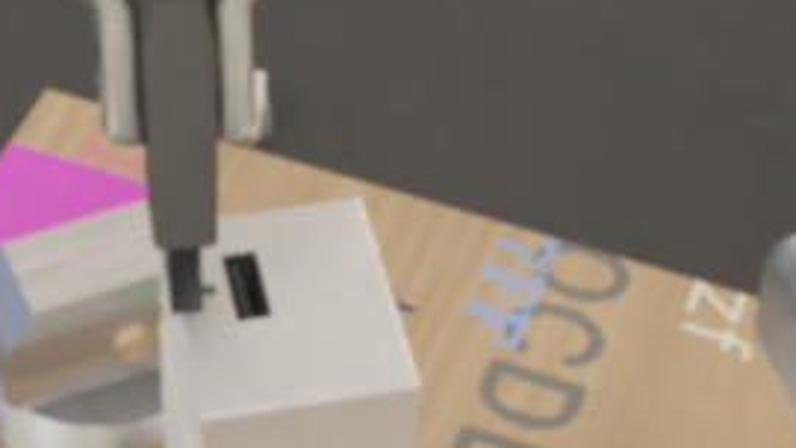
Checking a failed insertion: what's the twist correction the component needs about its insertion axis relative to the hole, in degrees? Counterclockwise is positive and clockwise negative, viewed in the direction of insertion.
4°

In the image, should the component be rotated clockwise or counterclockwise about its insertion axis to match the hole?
counterclockwise

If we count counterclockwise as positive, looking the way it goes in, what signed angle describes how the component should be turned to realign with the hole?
4°

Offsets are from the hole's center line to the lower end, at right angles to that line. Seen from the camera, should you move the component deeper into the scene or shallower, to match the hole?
Deeper

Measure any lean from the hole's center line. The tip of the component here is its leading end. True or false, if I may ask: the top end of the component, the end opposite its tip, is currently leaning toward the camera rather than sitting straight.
False

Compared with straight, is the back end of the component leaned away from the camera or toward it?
Away from the camera

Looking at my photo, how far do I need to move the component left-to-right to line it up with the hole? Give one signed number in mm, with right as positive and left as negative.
+9.0 mm
